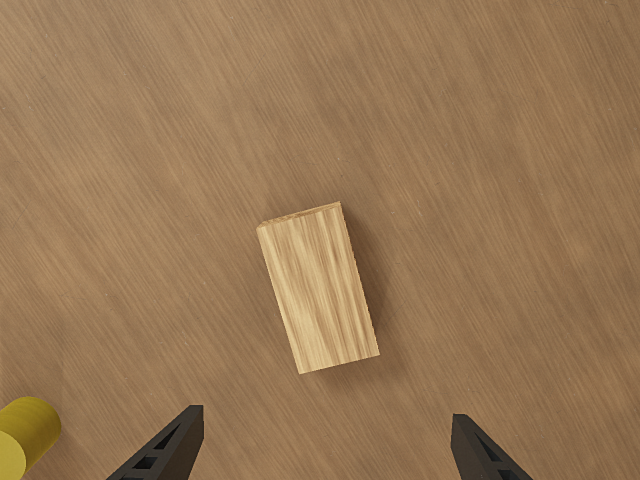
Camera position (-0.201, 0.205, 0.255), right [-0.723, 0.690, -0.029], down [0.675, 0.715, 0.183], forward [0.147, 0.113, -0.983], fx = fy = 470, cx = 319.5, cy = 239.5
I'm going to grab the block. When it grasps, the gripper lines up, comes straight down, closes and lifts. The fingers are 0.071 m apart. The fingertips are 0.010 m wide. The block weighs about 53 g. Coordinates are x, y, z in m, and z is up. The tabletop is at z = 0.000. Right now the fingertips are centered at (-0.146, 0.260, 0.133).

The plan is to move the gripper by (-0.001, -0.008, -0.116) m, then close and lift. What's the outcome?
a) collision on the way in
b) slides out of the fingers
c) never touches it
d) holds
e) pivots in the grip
d
